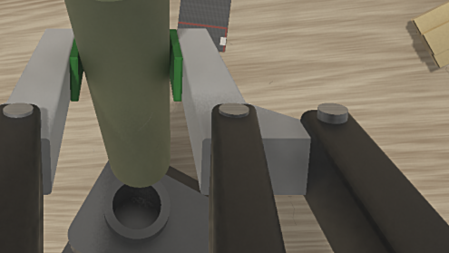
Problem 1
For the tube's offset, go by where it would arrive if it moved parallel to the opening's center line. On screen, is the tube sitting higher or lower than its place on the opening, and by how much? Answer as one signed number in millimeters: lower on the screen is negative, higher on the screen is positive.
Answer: -1.1 mm
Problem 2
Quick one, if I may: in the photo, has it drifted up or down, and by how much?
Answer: Down, 1.1 mm
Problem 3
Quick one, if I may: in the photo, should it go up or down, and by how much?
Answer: Up, 1.1 mm
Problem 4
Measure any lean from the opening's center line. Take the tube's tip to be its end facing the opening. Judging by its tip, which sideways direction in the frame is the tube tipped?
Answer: Right
